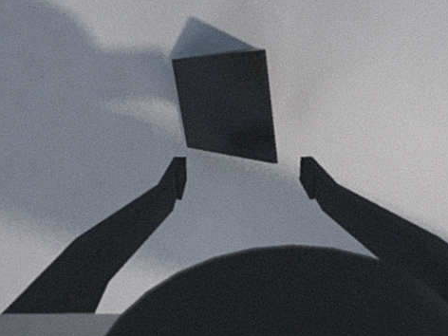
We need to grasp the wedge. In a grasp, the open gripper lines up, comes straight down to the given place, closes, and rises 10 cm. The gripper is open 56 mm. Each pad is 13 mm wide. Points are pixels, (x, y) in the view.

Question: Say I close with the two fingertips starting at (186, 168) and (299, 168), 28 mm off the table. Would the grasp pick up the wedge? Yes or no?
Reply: No
